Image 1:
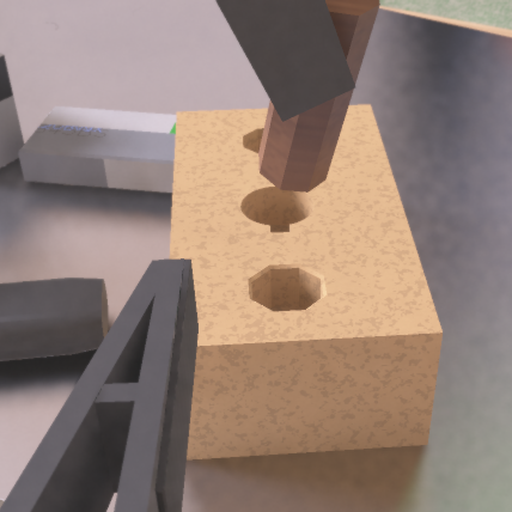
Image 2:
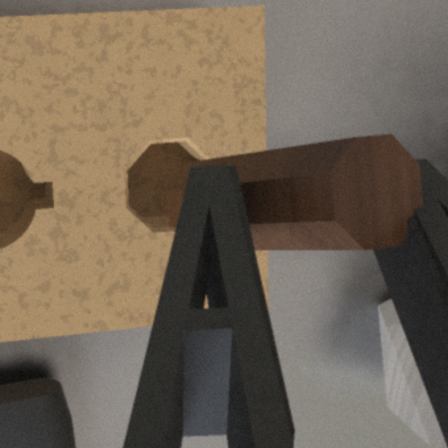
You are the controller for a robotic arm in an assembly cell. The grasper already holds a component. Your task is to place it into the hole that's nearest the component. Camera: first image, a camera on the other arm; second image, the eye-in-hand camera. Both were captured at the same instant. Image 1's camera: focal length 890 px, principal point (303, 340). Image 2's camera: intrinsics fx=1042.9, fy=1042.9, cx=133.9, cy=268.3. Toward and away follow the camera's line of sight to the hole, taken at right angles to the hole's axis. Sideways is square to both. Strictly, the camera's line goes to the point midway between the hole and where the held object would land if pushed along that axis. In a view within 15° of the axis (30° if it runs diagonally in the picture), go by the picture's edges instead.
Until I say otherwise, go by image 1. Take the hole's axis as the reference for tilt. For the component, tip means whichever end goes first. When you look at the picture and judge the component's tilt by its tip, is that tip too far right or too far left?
The tip is too far left.
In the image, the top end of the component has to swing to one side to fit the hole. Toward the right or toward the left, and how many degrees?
Toward the left, 11°
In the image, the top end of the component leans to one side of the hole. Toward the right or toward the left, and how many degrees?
Toward the right, 11°
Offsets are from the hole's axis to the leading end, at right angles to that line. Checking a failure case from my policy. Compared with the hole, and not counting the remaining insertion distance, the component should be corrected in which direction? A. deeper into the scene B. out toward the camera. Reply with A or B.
B
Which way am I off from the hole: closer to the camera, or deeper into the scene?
Deeper into the scene.
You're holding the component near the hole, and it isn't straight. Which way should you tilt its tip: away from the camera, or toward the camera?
toward
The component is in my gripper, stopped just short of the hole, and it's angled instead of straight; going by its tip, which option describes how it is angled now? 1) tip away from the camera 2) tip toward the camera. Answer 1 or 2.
1
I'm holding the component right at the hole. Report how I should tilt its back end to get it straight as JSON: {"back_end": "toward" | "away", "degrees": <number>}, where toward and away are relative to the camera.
{"back_end": "away", "degrees": 14}
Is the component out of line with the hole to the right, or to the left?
right
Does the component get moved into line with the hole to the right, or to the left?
left
